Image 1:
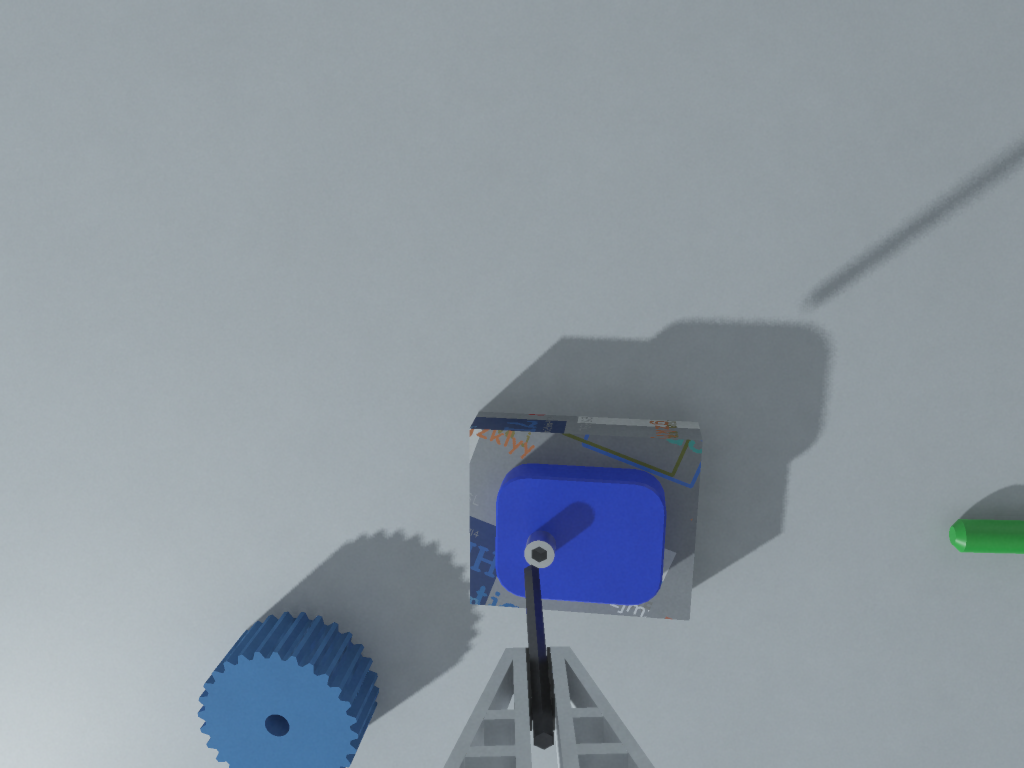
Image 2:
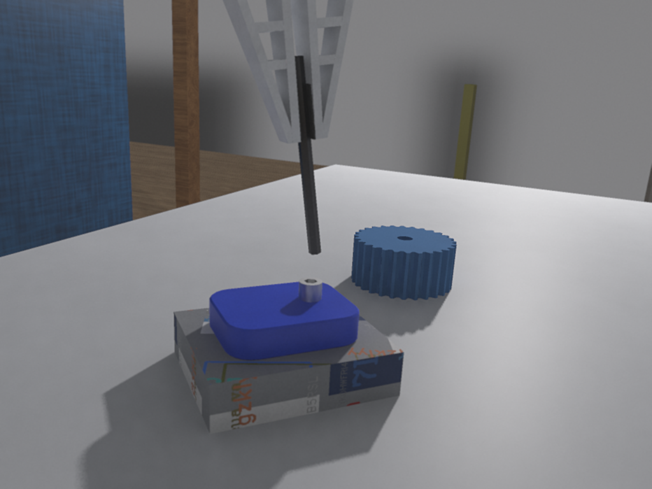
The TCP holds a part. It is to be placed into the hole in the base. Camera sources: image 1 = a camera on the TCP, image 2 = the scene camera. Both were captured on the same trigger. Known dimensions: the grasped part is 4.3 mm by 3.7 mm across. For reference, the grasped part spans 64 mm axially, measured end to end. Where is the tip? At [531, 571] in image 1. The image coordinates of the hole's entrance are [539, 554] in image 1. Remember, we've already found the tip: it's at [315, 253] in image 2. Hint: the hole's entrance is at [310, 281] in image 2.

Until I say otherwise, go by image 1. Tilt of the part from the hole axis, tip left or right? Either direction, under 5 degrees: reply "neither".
left
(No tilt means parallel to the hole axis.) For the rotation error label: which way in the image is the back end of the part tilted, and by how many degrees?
Right, 8°
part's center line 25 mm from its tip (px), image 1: [535, 625]
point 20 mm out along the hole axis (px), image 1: [531, 592]
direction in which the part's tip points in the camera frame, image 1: [-0.01, -0.28, 0.96]
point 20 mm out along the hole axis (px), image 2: [313, 224]
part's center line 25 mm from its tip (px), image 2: [308, 180]
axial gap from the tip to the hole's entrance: 10 mm
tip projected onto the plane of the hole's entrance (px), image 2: [313, 280]
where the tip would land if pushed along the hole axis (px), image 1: [535, 553]
